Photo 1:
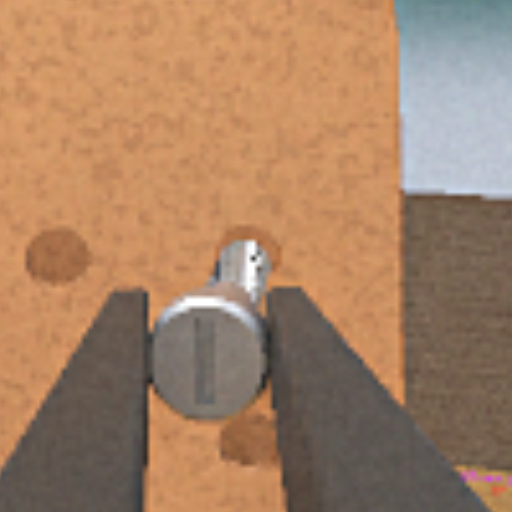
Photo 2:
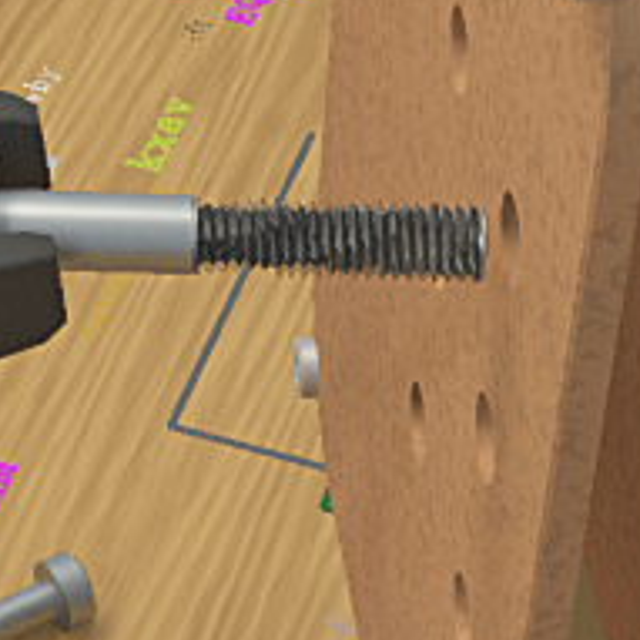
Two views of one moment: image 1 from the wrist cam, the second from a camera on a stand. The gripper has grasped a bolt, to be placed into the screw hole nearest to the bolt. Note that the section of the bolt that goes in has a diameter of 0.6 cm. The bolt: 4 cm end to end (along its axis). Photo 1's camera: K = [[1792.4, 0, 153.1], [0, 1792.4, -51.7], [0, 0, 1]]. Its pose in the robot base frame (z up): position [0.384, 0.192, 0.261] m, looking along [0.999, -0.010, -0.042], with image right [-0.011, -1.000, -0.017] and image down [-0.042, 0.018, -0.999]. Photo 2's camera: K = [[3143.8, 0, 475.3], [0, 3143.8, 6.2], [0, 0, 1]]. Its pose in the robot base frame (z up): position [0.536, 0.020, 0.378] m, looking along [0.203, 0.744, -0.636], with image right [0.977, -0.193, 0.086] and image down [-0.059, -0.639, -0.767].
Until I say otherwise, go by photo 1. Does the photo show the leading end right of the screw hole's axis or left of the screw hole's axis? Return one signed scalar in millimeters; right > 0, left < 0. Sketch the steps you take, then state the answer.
Leading end at (244, 265), screw hole at (247, 255)
Gap along the axis ≈ 1.9 mm
Pushed straight in, it lands at (243, 261)
Its miss has a component of 3.3 px left
Scale that way ≈ 8.88 px/mm
Offset = 3.3 / 8.88 = 0.4 mm
Final answer: -0.4

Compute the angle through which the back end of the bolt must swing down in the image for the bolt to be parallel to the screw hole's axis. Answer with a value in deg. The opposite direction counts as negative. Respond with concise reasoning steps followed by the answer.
Leading end at (244, 265)
30 mm back along its center line: (217, 332)
If it were straight, that would be at (260, 334)
The difference has a component of 0.4 px up in the image
At about 10.43 px/mm, that's 0.4 / 10.43 = 0.0 mm
Its back end leans asin(0.0 / 30) = 0° that way
Final answer: 0

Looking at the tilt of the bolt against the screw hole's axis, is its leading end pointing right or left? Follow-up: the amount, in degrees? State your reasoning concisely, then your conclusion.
Leading end at (244, 265)
30 mm back along its center line: (217, 332)
If it were straight, that would be at (260, 334)
The difference has a component of 42.1 px left
At about 10.53 px/mm, that's 42.1 / 10.53 = 4.0 mm
Its back end leans asin(4.0 / 30) = 8° that way, so its leading end points right
Final answer: 8 deg right

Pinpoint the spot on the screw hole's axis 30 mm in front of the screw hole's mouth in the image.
(262, 322)

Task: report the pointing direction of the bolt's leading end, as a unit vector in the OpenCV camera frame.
[0.14, -0.04, 0.99]

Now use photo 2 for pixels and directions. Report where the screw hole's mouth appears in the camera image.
(510, 239)

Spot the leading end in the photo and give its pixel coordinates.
(483, 243)

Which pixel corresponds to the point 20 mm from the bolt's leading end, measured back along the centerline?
(209, 235)

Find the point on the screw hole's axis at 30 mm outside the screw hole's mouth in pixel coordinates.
(99, 267)

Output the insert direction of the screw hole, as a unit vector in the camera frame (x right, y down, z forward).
[0.98, -0.05, 0.19]

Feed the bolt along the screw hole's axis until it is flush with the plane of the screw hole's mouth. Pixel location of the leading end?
(508, 242)
